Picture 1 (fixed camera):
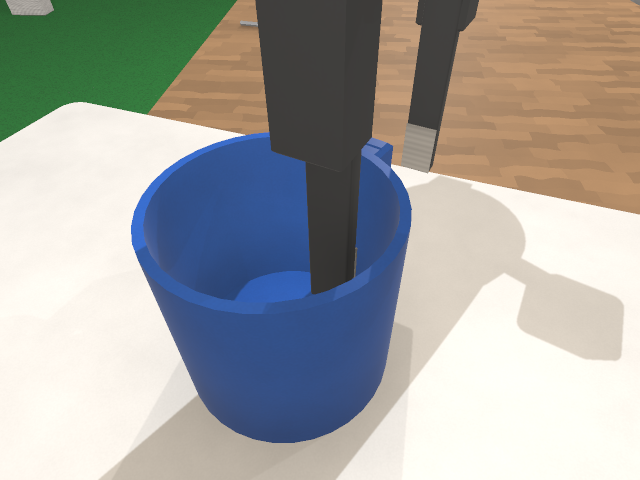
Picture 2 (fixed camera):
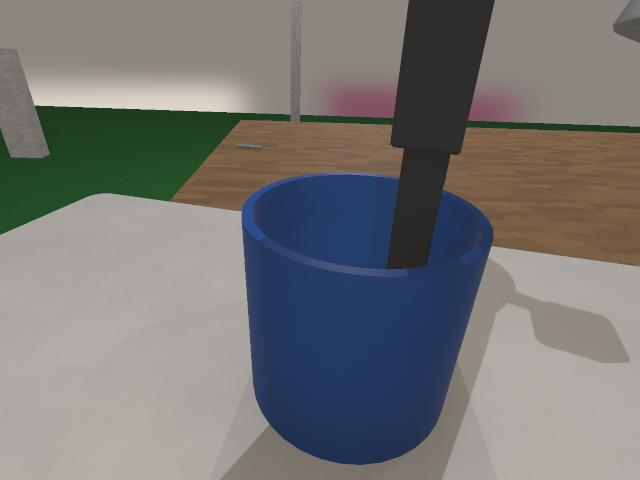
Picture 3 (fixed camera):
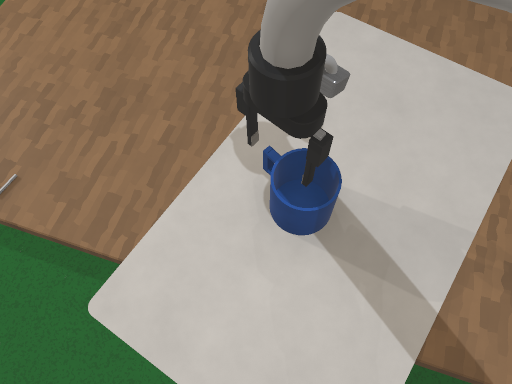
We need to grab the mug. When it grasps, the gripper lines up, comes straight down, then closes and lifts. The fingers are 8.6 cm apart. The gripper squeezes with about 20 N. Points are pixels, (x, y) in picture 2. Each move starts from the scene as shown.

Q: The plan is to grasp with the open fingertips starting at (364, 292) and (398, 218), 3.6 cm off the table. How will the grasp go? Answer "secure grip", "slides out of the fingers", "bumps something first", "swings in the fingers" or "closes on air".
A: secure grip

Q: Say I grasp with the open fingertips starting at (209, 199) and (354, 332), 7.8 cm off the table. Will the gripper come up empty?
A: Yes

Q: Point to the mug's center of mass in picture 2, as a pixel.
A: (358, 305)

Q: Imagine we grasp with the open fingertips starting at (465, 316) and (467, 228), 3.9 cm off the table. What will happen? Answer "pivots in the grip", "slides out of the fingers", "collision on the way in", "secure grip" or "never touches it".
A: collision on the way in

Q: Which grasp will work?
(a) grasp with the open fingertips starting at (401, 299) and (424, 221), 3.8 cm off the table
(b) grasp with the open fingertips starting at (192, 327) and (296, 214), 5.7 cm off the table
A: (a)

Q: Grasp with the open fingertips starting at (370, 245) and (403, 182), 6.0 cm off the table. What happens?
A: It's held firmly, and lifts cleanly.

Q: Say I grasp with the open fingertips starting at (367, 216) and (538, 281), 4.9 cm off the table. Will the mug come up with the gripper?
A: Yes.

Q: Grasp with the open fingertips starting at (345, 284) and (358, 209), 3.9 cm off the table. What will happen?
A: It's held firmly, and lifts cleanly.

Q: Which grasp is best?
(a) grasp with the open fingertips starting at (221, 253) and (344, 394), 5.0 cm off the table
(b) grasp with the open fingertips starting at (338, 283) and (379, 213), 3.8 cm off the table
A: (b)
